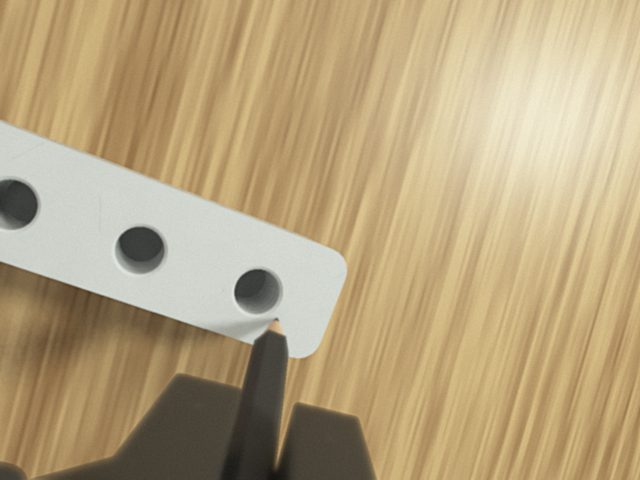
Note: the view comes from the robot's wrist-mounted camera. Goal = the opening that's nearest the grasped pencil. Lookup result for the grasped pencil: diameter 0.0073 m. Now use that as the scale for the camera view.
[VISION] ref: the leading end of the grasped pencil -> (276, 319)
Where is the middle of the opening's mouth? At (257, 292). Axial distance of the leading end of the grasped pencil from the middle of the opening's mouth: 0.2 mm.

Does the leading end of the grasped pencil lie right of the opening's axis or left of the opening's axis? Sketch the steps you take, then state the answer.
Leading end at (276, 319), opening at (257, 292)
Gap along the axis ≈ 0.2 mm
Pushed straight in, it lands at (276, 318)
Its miss has a component of 18.8 px right
Scale that way ≈ 4.5 px/mm
Offset = 18.8 / 4.5 = 4.2 mm
So: Right

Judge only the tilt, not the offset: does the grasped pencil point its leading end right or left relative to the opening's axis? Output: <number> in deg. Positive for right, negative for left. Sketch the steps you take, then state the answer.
Leading end at (276, 319)
50 mm back along its center line: (256, 430)
If it were straight, that would be at (336, 392)
The difference has a component of 78.7 px left
At about 6.61 px/mm, that's 78.7 / 6.61 = 11.9 mm
Its rear end leans asin(11.9 / 50) = 14° that way, so its leading end points right
So: 14

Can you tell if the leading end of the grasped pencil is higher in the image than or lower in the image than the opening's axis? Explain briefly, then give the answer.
Leading end at (276, 319), opening at (257, 292)
Gap along the axis ≈ 0.2 mm
Pushed straight in, it lands at (276, 318)
Its miss has a component of 27.5 px down in the image
Scale that way ≈ 4.47 px/mm
Offset = 27.5 / 4.47 = 6.2 mm
So: Lower

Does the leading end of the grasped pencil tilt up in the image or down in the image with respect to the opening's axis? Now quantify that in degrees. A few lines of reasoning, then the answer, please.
Leading end at (276, 319)
50 mm back along its center line: (256, 430)
If it were straight, that would be at (336, 392)
The difference has a component of 35.0 px down in the image
At about 6.5 px/mm, that's 35.0 / 6.5 = 5.4 mm
Its rear end leans asin(5.4 / 50) = 6° that way, so its leading end points up in the image
So: Up, 6°
